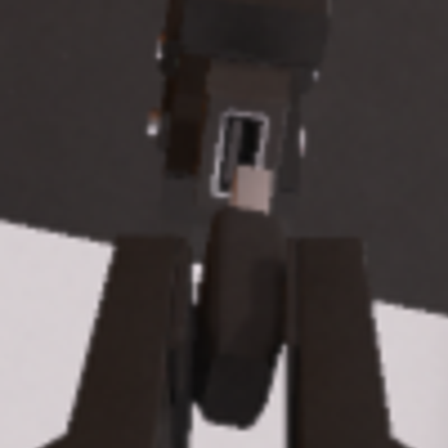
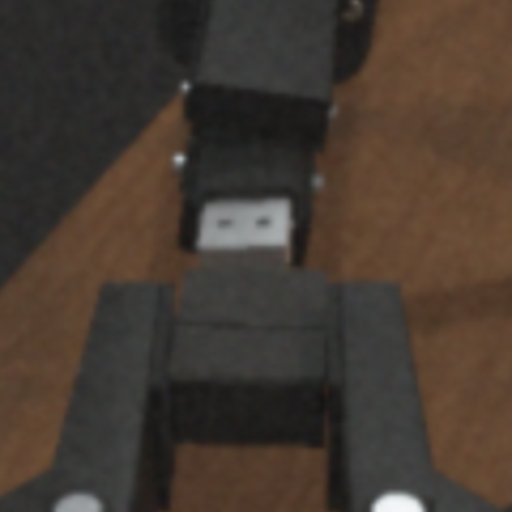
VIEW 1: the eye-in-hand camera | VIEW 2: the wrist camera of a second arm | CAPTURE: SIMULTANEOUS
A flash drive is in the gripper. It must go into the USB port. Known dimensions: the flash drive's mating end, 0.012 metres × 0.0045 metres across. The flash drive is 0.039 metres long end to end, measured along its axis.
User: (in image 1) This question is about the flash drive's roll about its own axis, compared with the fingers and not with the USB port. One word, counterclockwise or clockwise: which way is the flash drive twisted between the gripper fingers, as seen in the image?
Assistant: clockwise
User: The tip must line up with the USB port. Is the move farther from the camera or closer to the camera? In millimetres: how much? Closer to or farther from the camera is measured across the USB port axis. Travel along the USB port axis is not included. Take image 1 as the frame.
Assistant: closer, 2 mm
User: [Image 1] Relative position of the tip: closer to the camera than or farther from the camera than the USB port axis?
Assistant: farther
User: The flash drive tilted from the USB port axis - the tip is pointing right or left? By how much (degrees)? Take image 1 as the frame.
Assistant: 0°
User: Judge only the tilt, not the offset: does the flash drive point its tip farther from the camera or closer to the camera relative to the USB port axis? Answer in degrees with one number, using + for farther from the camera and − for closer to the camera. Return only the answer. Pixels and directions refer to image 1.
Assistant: 0
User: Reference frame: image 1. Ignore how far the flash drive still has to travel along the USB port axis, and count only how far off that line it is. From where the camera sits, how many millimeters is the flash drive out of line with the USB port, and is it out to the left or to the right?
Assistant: 1 mm, to the right
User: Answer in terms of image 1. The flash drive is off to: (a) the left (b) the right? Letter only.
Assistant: b
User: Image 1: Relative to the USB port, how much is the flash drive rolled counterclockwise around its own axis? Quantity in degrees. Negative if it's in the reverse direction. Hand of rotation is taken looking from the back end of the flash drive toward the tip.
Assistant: -4
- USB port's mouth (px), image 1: [239, 156]
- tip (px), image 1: [245, 204]
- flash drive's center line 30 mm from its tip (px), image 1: [237, 343]
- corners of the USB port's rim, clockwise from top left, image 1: [227, 114], [264, 118], [251, 196], [216, 192]
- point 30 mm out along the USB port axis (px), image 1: [232, 285]
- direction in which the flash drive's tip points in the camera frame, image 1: [0.00, -0.55, 0.84]
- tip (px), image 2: [243, 259]
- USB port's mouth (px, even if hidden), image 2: [256, 301]
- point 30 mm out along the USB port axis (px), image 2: [267, 186]
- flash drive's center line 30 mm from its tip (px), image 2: [255, 151]
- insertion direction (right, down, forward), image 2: [-0.03, 0.54, -0.84]
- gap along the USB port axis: 8 mm
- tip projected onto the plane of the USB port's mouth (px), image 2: [239, 293]
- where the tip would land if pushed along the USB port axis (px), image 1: [246, 171]
